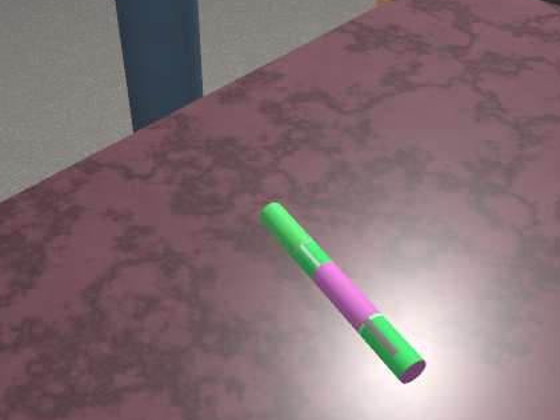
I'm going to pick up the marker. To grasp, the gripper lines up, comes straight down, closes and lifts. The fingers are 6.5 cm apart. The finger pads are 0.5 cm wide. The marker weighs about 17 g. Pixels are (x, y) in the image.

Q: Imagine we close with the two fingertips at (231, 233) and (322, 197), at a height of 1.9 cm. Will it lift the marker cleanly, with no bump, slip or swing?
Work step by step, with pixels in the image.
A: Way in: clear.
Between the pads: nothing. They close 0.3 cm short of it.
Answer: No.
